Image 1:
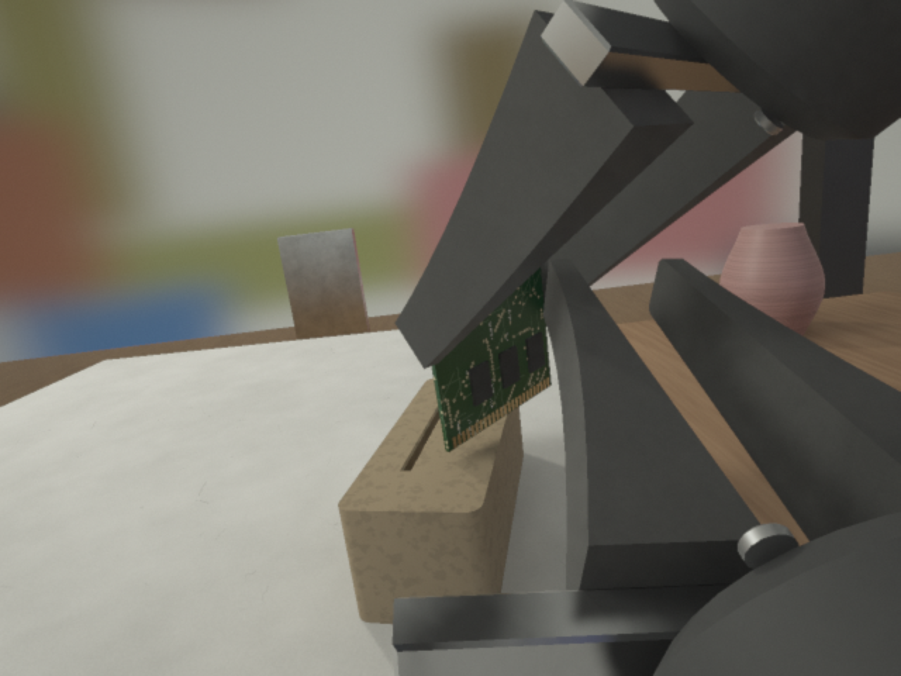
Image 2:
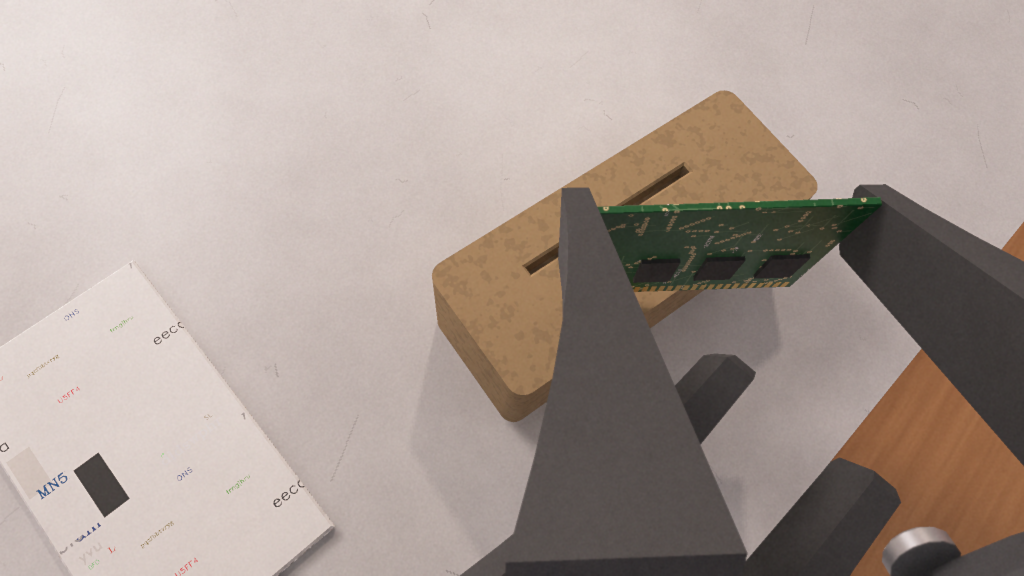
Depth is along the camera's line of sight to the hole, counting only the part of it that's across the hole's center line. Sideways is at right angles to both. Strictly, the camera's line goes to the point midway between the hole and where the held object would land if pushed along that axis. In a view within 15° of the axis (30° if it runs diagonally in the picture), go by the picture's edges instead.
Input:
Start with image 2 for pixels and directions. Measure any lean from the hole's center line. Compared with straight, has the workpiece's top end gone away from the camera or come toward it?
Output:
Toward
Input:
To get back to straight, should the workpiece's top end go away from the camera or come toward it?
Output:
Away
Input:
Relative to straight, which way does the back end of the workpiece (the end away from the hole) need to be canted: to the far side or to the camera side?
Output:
Far side
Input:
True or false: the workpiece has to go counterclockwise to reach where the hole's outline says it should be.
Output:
True.
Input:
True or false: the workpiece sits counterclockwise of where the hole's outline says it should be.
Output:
False.
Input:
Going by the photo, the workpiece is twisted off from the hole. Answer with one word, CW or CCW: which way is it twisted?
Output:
CW
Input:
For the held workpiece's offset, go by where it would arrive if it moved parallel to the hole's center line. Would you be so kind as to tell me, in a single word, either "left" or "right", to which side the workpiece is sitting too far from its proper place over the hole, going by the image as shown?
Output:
right
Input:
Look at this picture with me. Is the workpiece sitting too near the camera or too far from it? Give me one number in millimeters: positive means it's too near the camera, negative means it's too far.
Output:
+10.0 mm
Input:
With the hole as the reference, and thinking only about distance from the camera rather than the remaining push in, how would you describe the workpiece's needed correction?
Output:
Further from the camera
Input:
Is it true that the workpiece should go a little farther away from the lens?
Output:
Yes
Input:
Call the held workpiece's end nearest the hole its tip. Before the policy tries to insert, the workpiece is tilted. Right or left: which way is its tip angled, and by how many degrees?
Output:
Right, 2 degrees
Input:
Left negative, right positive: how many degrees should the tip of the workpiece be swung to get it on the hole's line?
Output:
-2°
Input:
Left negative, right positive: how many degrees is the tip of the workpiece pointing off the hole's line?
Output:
2°
